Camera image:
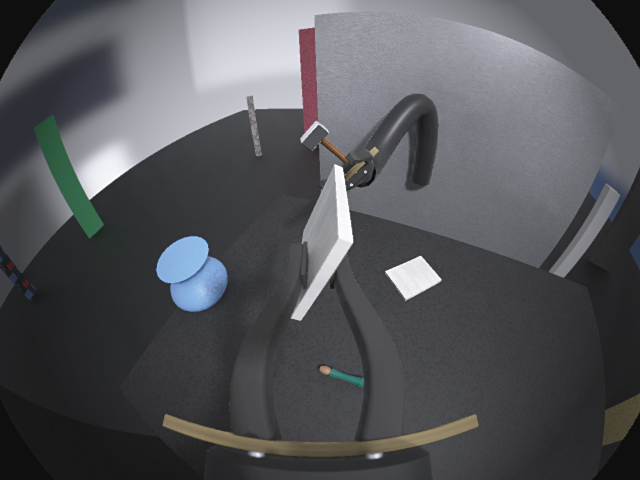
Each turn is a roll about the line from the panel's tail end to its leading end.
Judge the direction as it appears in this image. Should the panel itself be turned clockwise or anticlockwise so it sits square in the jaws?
anticlockwise
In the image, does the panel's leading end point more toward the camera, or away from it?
away
